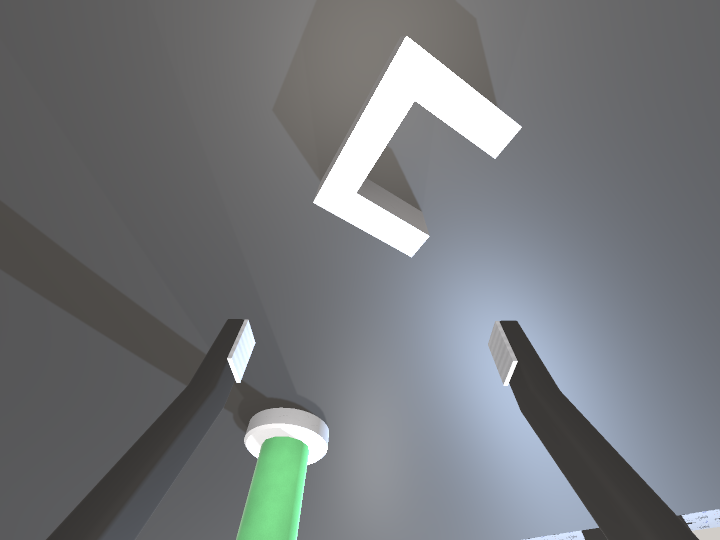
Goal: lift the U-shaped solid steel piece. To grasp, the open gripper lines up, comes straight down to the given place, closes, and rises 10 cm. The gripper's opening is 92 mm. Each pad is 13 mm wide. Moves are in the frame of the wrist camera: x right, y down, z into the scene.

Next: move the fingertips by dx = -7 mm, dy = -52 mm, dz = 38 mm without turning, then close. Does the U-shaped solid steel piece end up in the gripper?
No.

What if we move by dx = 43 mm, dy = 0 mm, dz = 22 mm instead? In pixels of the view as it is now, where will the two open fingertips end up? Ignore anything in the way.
[361, 321] and [565, 323]

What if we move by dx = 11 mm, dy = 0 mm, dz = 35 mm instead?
[297, 317] and [484, 318]

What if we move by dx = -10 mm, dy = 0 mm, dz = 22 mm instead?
[247, 321] and [449, 322]

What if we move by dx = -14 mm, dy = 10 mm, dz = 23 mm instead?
[238, 342] and [438, 344]

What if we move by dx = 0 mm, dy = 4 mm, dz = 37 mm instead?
[277, 324] and [460, 325]

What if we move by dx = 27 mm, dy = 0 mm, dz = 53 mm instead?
[332, 312] and [500, 313]

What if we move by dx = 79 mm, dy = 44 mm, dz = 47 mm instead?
[428, 395] and [603, 397]

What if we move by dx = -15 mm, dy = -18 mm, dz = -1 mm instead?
[211, 284] and [451, 284]
